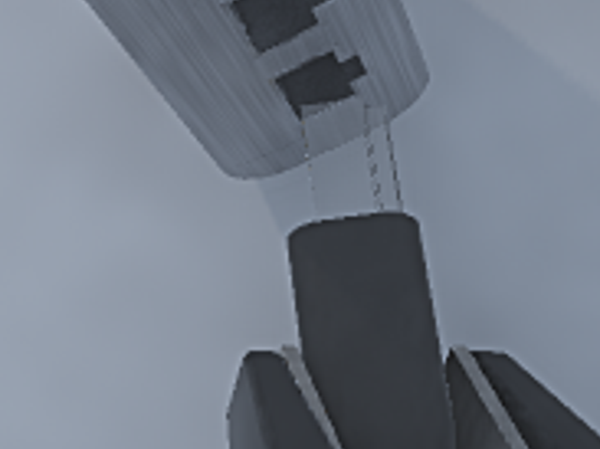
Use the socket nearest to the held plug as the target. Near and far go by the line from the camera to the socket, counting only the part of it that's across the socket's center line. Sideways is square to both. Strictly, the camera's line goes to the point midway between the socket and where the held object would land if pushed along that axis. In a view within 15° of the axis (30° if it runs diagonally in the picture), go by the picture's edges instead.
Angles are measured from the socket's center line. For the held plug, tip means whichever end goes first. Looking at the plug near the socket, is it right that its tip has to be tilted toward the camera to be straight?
No

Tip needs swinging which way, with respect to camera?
Away from the camera.

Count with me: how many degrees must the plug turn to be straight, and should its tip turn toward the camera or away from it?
2 degrees, away from the camera.

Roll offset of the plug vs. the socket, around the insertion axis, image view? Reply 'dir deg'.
cw 10

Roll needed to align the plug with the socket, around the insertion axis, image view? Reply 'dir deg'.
ccw 10

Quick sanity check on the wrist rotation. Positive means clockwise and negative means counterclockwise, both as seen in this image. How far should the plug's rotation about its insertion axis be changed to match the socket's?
-10°

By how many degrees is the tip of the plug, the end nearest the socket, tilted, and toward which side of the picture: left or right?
16° to the right
